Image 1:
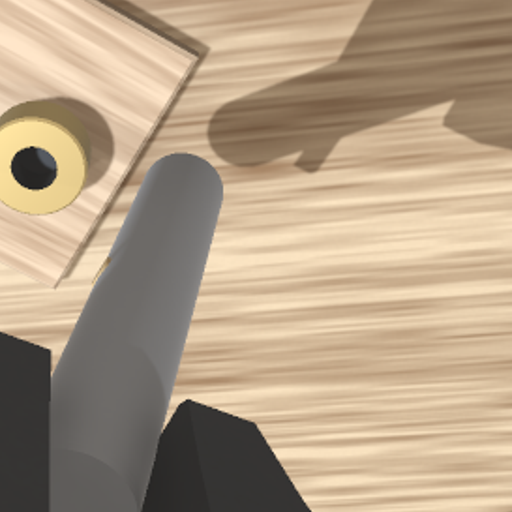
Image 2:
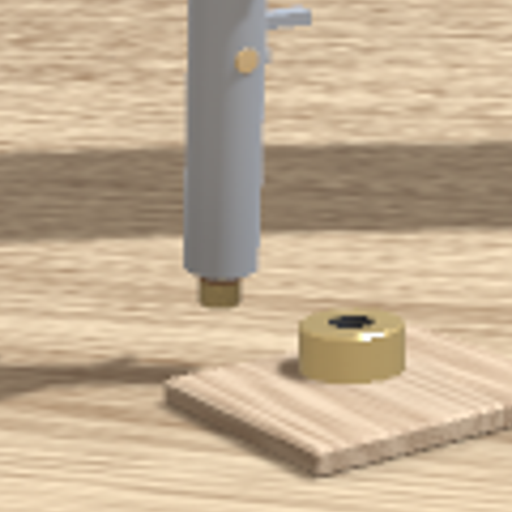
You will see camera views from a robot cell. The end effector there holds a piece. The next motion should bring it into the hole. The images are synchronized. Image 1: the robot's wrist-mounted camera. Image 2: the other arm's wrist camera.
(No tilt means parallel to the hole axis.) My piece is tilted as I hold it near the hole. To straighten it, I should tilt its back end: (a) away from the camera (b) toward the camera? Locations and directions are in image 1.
a
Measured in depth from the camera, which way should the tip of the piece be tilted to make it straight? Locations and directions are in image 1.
Toward the camera
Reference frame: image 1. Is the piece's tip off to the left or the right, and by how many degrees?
The right, 7°
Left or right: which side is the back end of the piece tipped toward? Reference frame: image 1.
Left
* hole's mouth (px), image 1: (34, 168)
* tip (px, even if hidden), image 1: (188, 176)
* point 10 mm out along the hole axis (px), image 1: (24, 199)
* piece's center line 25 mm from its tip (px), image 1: (161, 249)
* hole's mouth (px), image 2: (351, 321)
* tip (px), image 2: (219, 302)
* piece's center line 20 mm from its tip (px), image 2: (223, 172)
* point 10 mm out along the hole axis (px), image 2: (349, 252)
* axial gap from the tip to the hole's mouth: 1 mm
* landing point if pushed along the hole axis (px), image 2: (219, 306)
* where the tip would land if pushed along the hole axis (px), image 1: (188, 175)
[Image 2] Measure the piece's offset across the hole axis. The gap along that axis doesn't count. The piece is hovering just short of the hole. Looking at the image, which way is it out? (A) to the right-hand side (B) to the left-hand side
B
